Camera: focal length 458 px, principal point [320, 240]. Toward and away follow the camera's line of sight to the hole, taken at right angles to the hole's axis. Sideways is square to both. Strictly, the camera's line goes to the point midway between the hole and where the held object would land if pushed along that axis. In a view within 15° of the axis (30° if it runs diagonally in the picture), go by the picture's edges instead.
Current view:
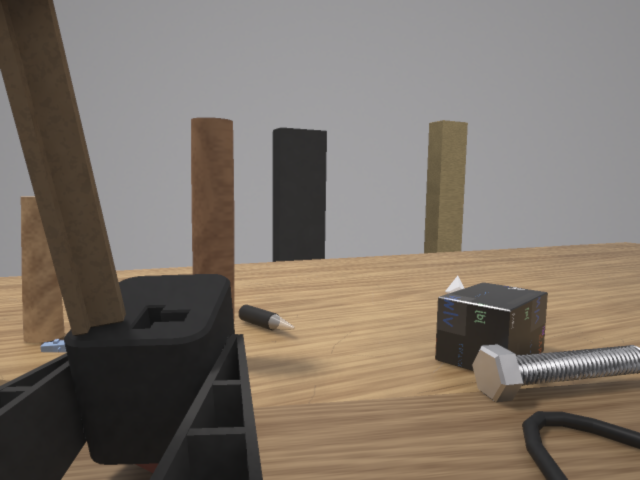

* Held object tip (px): [102, 323]
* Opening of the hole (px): [162, 315]
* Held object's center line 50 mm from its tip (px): [40, 74]
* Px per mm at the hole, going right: 4.8

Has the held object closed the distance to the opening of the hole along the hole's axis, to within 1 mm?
Yes
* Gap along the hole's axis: 0.6 mm
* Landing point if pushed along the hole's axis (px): [102, 325]
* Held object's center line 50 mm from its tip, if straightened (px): [53, 73]

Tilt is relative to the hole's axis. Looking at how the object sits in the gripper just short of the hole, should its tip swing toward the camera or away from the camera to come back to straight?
Its tip should swing 3.5° away from the camera.

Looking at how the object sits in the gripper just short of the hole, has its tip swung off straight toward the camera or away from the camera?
Its tip has swung 3.5° toward the camera.

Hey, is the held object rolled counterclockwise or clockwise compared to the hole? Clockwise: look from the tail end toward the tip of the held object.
Counterclockwise

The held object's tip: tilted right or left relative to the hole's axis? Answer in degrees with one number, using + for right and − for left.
+2.7

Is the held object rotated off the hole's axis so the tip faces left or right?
Right
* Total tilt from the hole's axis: 4.4 deg
